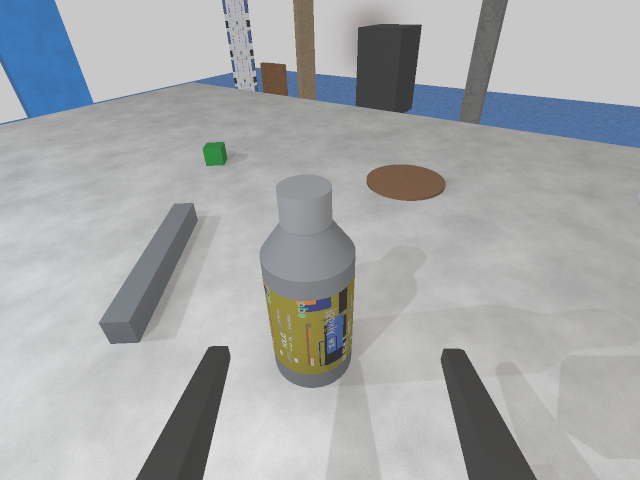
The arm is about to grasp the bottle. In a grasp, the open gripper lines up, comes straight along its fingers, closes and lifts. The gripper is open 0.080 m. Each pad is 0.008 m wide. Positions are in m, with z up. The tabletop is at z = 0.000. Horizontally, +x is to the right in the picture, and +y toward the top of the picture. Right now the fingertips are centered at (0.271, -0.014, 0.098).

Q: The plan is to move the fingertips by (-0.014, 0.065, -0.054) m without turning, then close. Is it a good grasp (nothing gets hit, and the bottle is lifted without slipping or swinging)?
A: Yes.

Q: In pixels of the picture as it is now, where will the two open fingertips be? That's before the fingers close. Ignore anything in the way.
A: (243, 318) and (372, 319)

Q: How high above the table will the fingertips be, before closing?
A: 0.045 m
